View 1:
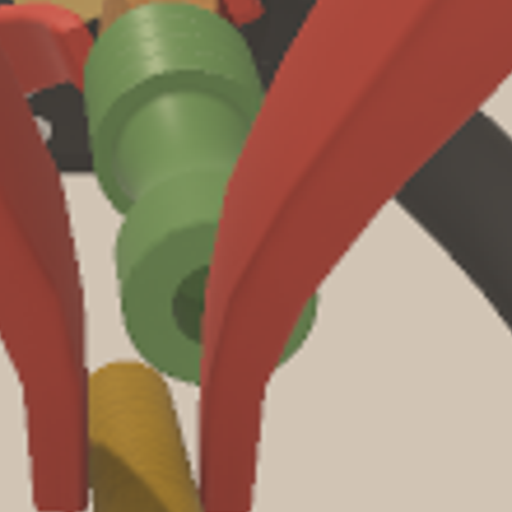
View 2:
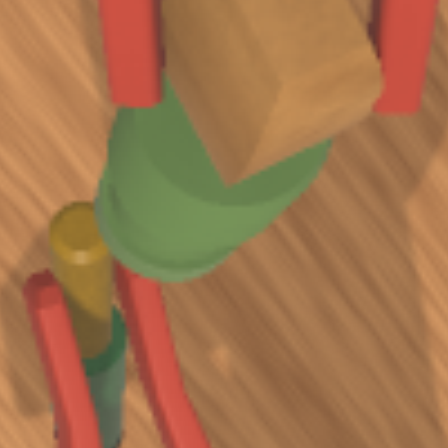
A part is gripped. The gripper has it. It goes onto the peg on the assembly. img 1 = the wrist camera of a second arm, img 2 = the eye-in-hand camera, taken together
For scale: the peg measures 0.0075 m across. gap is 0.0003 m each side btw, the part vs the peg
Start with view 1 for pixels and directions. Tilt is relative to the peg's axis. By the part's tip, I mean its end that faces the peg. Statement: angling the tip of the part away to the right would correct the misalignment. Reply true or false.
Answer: true
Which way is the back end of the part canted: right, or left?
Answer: It's canted right.
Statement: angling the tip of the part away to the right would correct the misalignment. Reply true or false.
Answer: true
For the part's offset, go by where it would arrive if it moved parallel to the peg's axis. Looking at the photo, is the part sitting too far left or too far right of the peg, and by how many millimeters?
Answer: Too far right, 9.6 mm
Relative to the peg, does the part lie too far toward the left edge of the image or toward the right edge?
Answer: It lies too far toward the right edge.
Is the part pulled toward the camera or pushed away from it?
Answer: pulled
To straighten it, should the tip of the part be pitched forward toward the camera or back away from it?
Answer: The tip should be pitched forward toward the camera.
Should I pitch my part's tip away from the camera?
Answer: No.
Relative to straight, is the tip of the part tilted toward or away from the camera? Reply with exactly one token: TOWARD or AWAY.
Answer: AWAY
